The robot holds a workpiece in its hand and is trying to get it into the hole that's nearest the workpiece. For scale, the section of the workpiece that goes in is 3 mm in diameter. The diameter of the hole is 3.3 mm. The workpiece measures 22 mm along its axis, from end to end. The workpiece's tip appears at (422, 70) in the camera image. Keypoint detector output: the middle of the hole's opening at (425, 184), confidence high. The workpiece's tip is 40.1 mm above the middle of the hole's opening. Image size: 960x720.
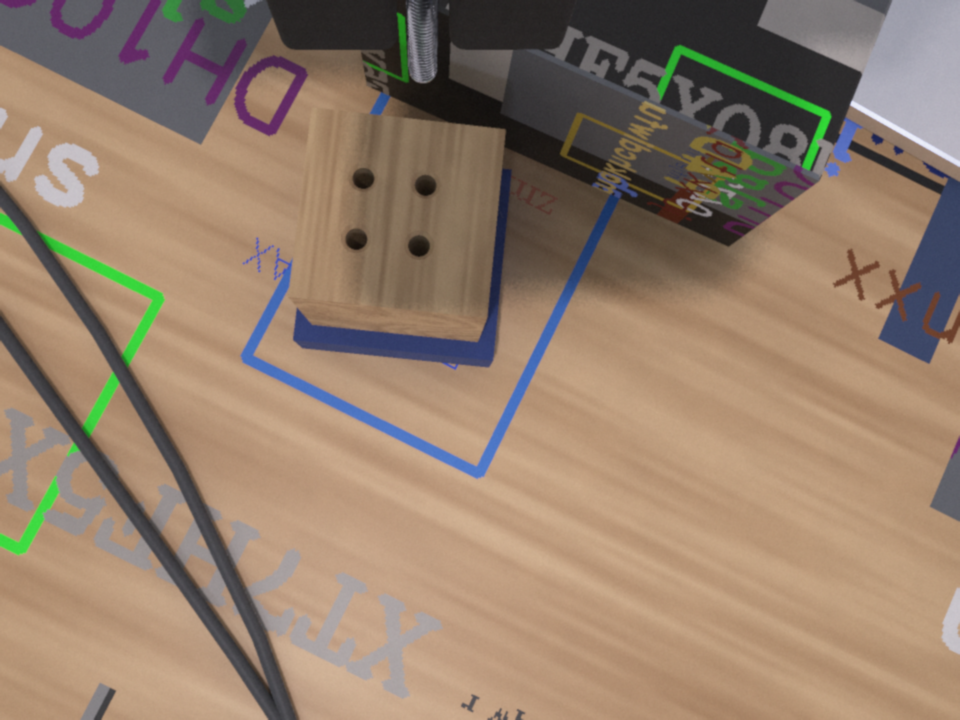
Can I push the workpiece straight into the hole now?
Yes. It's lined up and straight, so guide it straight in.

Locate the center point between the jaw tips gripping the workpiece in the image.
(422, 2)

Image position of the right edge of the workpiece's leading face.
(436, 70)

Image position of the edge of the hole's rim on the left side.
(414, 184)

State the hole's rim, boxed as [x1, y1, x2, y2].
[414, 173, 436, 194]

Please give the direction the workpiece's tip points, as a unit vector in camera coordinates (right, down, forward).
[-0.06, 0.11, 0.99]

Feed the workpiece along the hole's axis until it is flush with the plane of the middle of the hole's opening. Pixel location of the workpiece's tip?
(425, 184)

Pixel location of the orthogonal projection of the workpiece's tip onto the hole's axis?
(423, 70)
